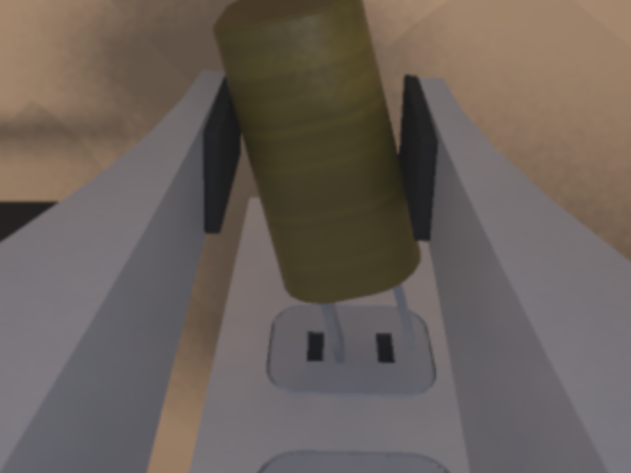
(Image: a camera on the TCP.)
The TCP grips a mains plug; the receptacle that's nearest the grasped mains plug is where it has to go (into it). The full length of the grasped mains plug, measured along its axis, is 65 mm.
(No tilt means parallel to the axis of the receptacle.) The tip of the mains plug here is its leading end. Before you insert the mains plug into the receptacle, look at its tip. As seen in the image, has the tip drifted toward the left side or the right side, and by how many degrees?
The right side, 14 degrees
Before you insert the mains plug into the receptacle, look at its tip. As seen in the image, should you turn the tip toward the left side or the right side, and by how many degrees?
The left side, 14 degrees
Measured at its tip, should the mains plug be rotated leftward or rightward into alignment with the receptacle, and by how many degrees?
Leftward, 14°
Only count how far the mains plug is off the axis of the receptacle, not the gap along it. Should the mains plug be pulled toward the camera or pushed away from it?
pushed
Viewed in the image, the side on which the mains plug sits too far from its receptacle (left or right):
Right
